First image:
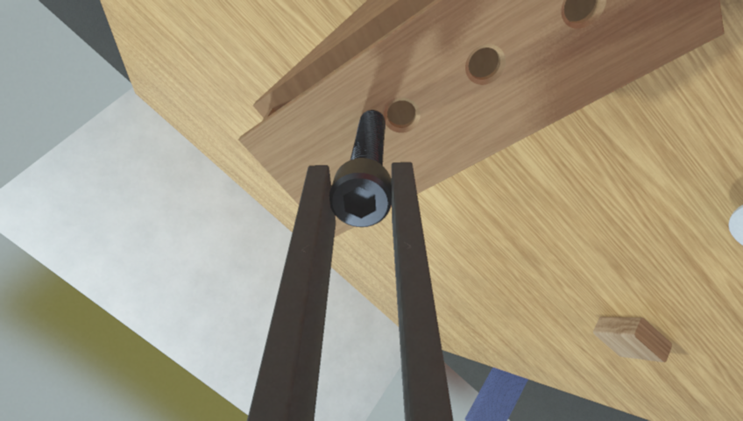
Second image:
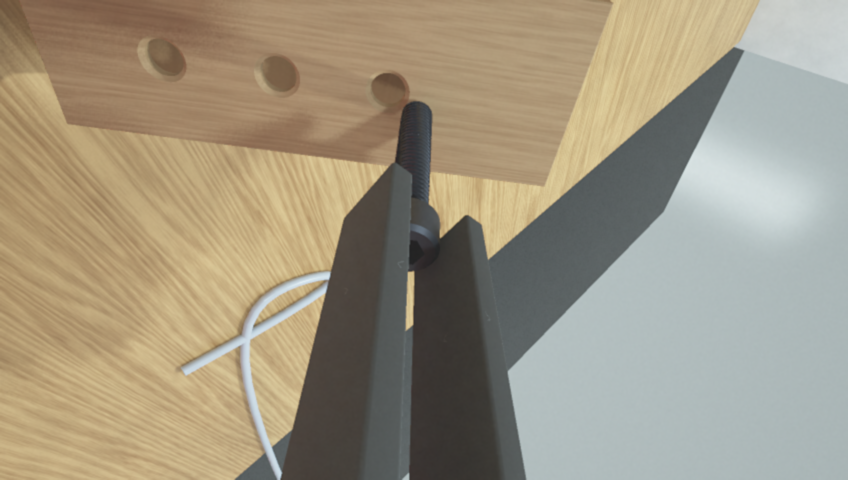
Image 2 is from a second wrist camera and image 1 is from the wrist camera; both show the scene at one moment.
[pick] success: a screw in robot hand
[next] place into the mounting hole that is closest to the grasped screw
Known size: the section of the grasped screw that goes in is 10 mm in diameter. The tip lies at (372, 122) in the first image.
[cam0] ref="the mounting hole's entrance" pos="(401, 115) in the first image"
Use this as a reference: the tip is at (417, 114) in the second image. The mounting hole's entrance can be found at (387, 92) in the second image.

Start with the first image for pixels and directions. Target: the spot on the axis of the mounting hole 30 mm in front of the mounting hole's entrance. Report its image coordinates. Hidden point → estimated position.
(406, 153)

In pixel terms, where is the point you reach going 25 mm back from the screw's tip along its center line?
(368, 147)

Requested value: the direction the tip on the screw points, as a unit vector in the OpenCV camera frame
[0.05, -0.52, 0.85]

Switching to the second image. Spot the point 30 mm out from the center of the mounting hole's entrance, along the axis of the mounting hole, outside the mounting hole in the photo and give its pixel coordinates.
(379, 137)

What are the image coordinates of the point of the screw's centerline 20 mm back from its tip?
(413, 150)

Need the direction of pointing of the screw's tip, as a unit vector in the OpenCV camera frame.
[0.03, -0.70, 0.71]

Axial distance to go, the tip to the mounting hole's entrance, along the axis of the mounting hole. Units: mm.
2.6 mm

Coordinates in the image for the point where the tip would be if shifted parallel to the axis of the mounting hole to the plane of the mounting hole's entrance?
(417, 111)

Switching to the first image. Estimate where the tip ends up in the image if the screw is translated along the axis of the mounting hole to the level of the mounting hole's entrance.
(372, 119)

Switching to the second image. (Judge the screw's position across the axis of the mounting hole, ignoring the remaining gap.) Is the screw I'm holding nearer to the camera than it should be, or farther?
It's farther than it should be.

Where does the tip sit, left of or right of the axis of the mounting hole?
Right

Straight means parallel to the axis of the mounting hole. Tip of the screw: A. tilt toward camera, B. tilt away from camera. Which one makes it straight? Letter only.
B

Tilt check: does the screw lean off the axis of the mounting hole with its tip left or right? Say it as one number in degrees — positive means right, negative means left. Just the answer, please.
1

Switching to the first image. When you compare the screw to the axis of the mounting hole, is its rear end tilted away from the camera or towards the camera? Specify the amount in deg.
Towards, 4°

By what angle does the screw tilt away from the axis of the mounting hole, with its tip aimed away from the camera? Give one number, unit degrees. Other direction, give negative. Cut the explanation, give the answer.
4
